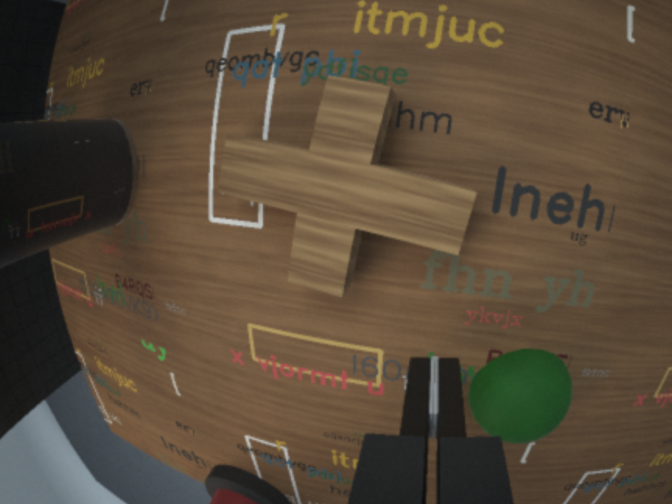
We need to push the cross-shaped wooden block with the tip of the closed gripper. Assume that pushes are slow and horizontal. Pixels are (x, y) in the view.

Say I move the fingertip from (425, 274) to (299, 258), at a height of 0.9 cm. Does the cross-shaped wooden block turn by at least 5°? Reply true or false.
true

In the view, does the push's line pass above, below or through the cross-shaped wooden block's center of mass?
Below it

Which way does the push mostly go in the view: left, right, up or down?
left
